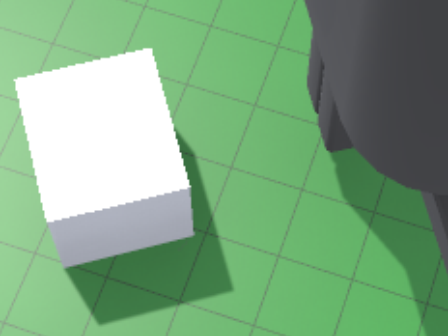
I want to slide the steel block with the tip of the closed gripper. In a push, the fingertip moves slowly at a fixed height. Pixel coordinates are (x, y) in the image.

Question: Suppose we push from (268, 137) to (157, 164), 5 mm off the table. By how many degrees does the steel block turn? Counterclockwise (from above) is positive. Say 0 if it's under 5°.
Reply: 0
